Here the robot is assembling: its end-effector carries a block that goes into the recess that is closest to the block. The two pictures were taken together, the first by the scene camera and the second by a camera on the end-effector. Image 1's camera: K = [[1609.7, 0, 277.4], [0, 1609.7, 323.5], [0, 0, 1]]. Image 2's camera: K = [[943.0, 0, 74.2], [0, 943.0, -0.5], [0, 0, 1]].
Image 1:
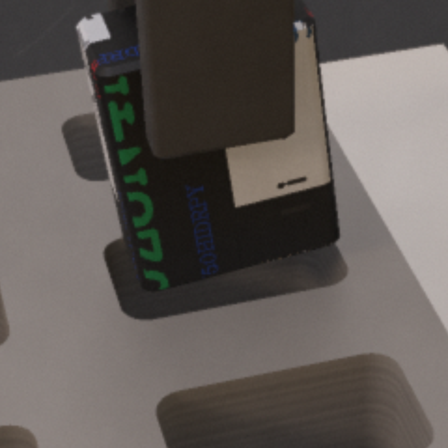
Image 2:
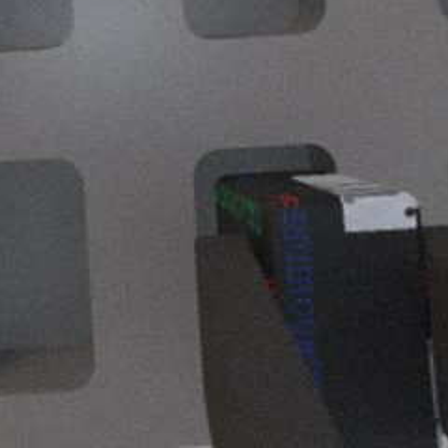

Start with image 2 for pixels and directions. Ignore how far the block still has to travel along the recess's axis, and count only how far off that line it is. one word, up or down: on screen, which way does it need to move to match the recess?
up
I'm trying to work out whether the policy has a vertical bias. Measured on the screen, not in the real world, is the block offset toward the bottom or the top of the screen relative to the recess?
Bottom
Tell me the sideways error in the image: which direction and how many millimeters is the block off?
Right, 0.8 mm
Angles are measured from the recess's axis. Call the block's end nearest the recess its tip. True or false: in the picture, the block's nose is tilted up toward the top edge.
False
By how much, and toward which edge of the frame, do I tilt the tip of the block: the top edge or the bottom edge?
5° toward the top edge
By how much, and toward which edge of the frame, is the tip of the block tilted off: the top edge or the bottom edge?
5° toward the bottom edge
